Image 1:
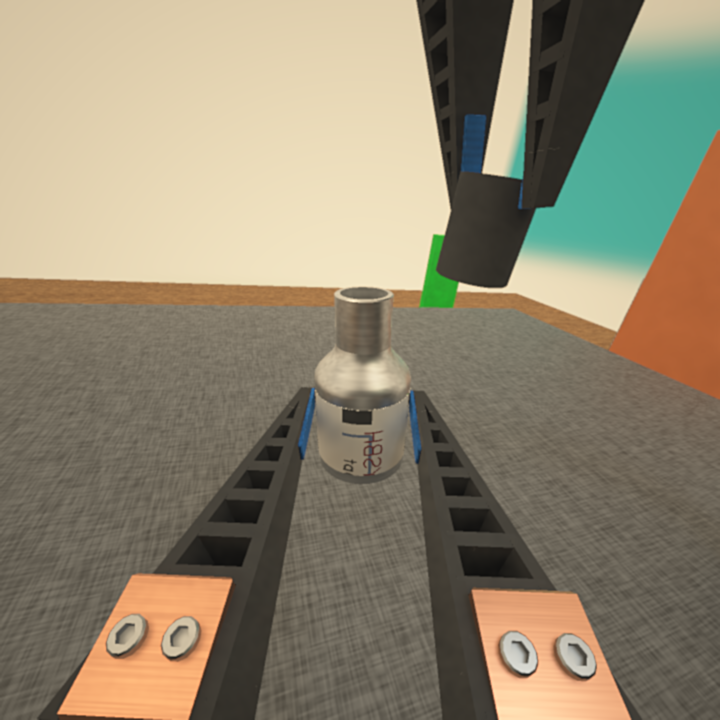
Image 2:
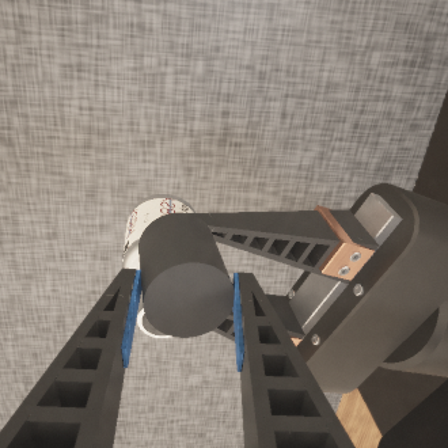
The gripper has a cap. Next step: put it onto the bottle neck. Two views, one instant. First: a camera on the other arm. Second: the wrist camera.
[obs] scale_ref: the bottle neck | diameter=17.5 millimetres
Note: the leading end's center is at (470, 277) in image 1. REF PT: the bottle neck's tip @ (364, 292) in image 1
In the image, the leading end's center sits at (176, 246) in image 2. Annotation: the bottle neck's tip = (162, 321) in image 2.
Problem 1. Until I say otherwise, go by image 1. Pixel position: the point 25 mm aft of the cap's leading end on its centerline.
(499, 186)
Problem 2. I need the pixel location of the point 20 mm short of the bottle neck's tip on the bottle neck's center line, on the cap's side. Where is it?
(365, 218)
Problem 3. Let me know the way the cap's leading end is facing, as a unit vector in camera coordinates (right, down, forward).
[-0.14, 0.85, 0.50]
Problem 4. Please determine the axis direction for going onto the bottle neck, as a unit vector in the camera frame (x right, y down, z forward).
[-0.01, 0.89, 0.46]
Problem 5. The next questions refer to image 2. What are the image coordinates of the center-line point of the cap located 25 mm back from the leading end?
(188, 297)
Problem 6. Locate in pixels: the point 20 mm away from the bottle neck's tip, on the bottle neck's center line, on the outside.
(162, 368)
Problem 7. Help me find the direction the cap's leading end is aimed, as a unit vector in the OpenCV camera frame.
[-0.15, -0.48, 0.86]
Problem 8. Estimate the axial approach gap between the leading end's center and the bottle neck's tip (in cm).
0.33 cm
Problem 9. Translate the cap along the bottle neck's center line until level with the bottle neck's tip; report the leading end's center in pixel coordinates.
(176, 240)
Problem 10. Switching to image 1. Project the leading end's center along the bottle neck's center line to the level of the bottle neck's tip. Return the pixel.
(468, 288)
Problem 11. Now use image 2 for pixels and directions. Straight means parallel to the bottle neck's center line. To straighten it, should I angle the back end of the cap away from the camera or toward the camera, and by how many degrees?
Away from the camera, 5.9 degrees
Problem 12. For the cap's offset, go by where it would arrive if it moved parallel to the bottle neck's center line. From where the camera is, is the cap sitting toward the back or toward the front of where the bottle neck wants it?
front
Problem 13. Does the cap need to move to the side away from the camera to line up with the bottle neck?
Yes
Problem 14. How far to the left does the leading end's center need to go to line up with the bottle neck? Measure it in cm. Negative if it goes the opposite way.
0.47
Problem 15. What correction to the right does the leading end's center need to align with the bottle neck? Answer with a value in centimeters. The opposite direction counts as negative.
-0.47
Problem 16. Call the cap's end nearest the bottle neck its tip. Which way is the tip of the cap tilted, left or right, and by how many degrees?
Left, 5.5 degrees
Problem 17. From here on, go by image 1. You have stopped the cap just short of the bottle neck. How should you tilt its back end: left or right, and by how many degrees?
Left, 7.9°
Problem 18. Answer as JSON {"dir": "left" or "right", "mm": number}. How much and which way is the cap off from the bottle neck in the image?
{"dir": "right", "mm": 31.4}
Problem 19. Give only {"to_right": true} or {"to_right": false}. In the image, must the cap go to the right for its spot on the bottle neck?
{"to_right": false}
